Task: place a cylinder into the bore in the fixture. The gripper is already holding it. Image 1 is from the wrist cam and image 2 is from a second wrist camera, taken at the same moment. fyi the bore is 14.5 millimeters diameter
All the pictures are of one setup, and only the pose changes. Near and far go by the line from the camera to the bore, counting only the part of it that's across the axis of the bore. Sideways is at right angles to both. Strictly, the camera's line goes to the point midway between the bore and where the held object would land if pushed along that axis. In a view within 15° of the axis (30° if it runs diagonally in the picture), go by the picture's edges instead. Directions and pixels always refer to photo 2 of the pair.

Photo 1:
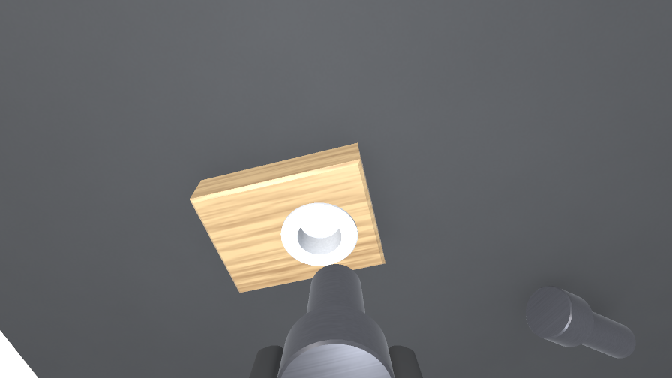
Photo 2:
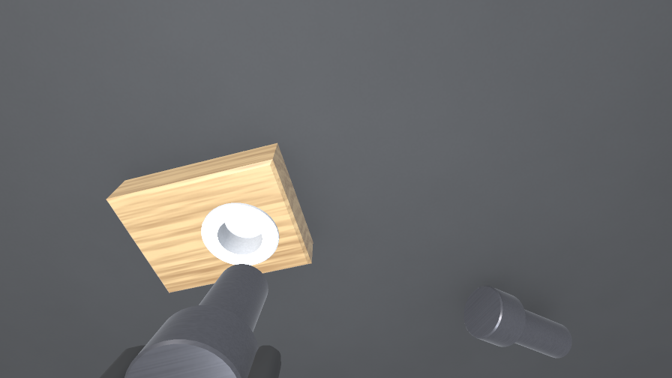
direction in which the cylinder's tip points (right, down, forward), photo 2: [0.00, -0.19, 0.98]

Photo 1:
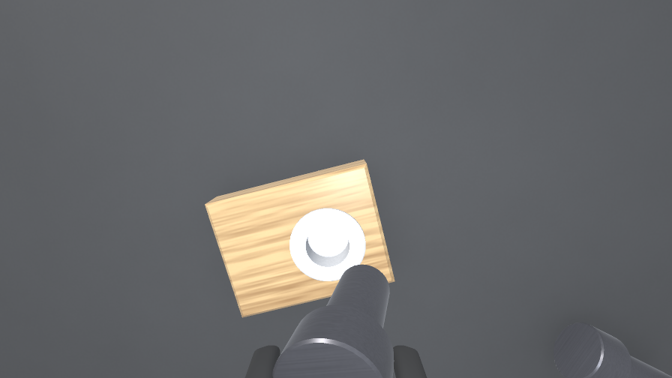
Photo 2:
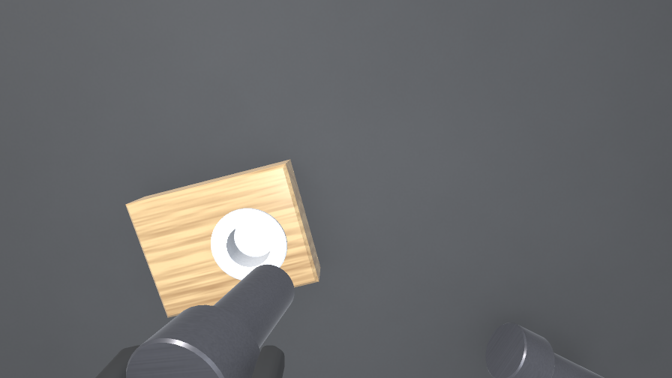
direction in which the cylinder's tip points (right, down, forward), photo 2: [0.23, -0.19, 0.96]

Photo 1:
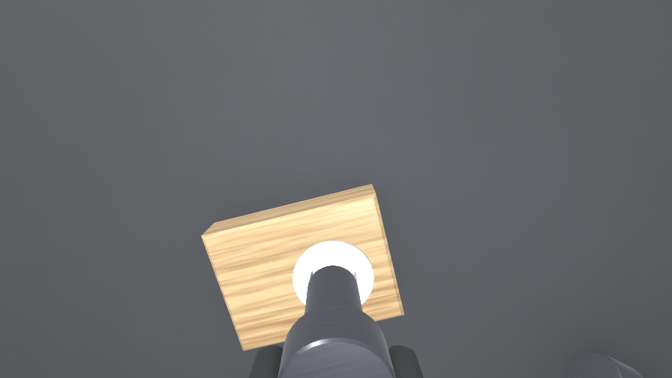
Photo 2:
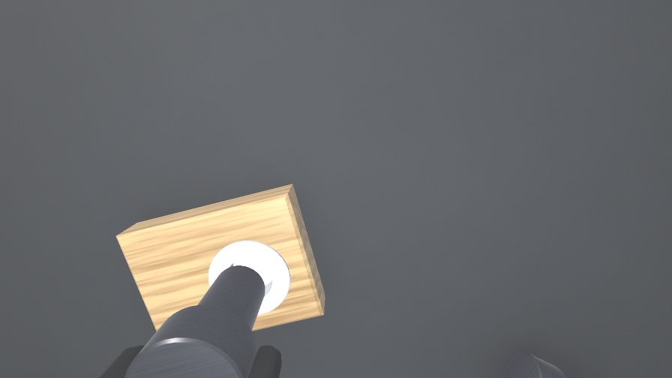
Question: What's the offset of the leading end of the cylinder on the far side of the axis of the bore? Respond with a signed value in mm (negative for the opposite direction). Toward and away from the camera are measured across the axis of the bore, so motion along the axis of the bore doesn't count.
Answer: -2
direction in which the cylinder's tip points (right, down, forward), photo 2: [-0.03, -0.17, 0.98]

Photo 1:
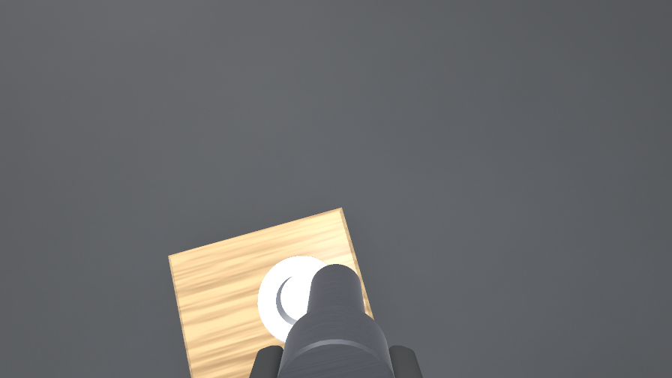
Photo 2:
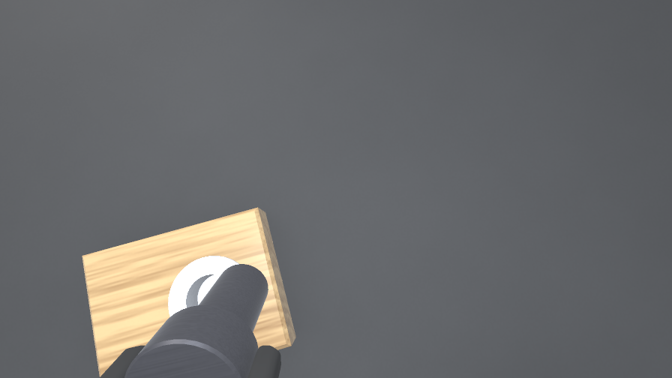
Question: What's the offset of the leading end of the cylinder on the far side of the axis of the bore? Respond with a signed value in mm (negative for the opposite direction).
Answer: -11
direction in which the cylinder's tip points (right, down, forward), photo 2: [0.00, -0.19, 0.98]

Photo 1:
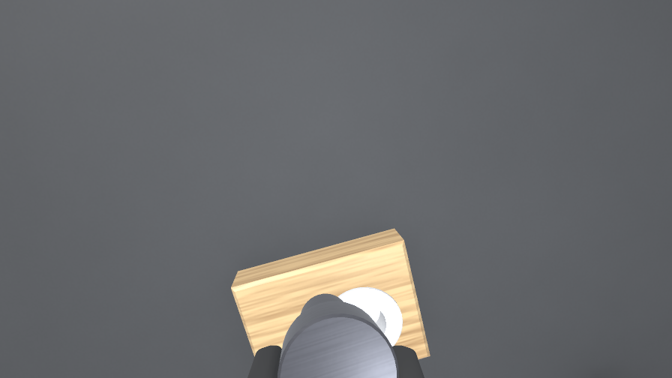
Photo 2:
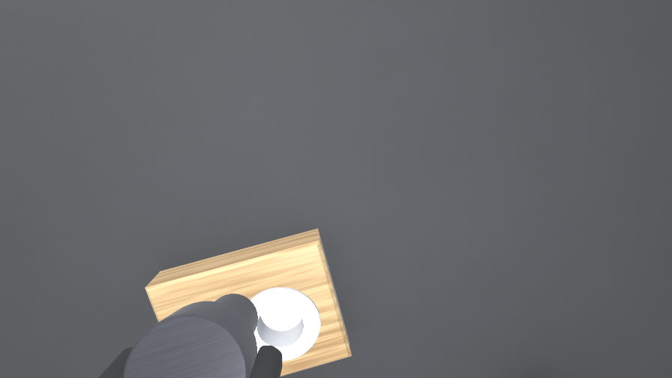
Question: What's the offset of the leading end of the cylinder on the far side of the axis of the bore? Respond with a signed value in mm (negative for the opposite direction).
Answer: -5
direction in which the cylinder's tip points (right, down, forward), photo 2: [-0.09, 0.11, 0.99]

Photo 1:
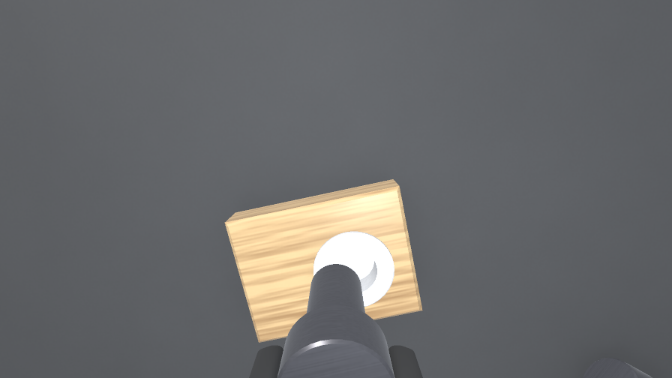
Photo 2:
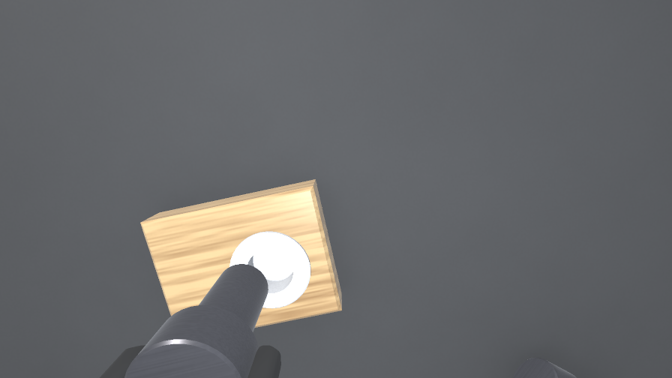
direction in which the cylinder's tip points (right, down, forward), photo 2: [0.00, -0.19, 0.98]
